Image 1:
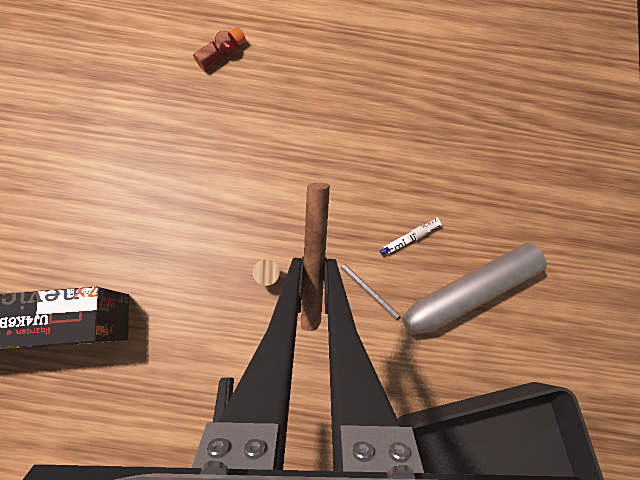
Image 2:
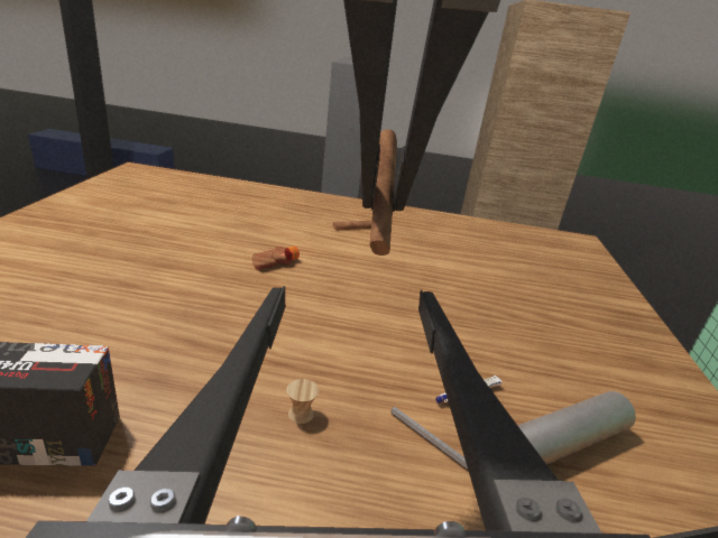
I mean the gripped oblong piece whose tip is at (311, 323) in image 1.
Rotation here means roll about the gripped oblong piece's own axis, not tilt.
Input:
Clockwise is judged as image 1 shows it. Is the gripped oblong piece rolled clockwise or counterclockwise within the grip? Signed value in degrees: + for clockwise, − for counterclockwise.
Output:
+16
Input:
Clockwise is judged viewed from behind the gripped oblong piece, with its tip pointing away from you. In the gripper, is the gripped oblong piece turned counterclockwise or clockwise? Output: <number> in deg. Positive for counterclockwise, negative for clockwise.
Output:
-16
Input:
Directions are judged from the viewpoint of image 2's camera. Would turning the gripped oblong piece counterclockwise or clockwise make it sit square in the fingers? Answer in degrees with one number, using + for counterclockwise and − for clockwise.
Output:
-16
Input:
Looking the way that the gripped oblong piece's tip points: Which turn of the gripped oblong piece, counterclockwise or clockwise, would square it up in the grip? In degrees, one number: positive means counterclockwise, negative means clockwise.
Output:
+16
